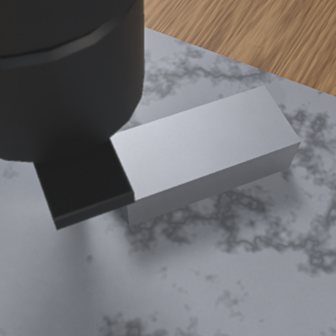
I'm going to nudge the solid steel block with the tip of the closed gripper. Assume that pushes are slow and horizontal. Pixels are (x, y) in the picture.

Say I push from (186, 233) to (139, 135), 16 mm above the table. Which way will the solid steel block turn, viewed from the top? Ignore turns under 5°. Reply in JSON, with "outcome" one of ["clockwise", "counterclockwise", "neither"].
{"outcome": "clockwise"}
